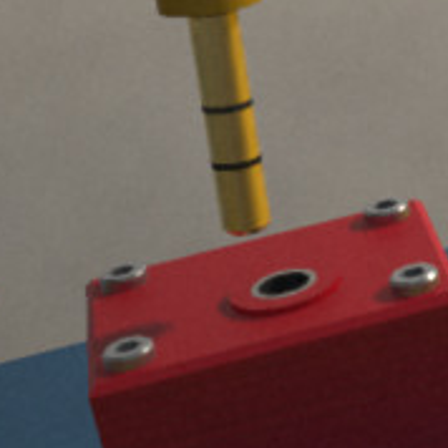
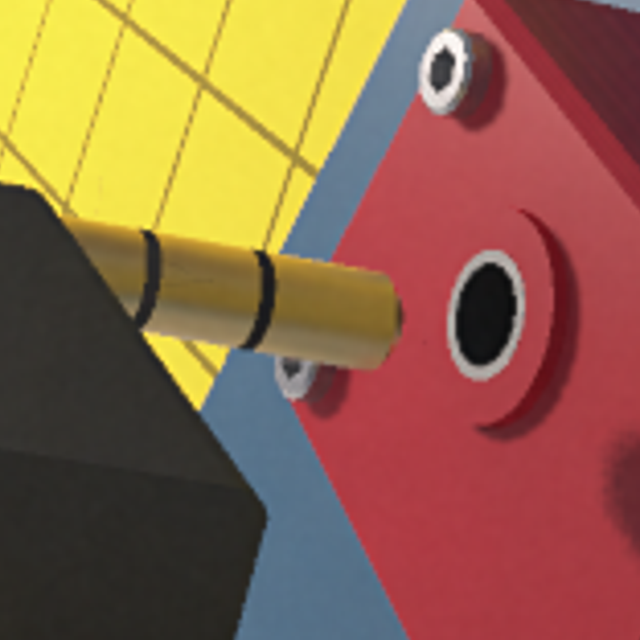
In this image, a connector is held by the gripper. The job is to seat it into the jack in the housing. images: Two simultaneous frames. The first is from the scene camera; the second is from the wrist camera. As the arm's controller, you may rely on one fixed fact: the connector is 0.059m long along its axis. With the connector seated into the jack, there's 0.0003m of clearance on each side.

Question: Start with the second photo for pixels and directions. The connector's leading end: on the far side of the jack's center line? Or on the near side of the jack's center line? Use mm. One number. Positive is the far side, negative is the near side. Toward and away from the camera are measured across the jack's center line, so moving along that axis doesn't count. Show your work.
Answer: The second photo: leading end at (387, 324), jack at (485, 314)
The first photo: leading end at (247, 230), jack at (283, 283)
Let g be the gap along the axis, d the offset away from the second photo's camera, and s the offset downward in the second photo
s ≈ 1.9 mm
In the second photo it looks 5.8 mm out along the axis: 0.84 g + 0.55 d = 5.8
In the first photo it looks -2.9 mm across the axis (right is positive): 0.85 d - 0.53 s = -2.9
Solving: g = 8.4 mm, d = -2.2 mm
Answer: -2.2
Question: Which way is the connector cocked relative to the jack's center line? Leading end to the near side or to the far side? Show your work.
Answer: If it were straight, the connector would be seen about 59° from end-on
It's seen about 65° from end-on
Its back end leans 65 - 59 = 6° to the far side, so its leading end points to the near side
Answer: Near side
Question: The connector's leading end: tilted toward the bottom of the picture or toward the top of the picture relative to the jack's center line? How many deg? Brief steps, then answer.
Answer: Leading end at (387, 324)
10 mm back along its center line: (240, 297)
If it were straight, that would be at (247, 295)
The difference has a component of 3.5 px toward the bottom of the picture
At about 16.01 px/mm, that's 3.5 / 16.01 = 0.2 mm
Its back end leans asin(0.2 / 10) = 1° that way, so its leading end points toward the top of the picture
Answer: 1 degree up
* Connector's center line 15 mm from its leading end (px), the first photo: (229, 119)
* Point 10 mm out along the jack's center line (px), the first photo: (267, 214)
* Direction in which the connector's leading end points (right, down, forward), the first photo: [0.10, 0.97, 0.23]
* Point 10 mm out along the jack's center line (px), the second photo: (351, 287)
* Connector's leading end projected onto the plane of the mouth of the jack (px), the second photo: (500, 346)
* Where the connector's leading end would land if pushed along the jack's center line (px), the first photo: (261, 288)
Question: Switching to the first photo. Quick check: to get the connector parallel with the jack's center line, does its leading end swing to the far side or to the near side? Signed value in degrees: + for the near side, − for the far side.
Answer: -4
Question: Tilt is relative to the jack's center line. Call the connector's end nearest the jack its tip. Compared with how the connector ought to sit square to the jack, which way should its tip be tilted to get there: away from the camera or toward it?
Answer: Away from the camera
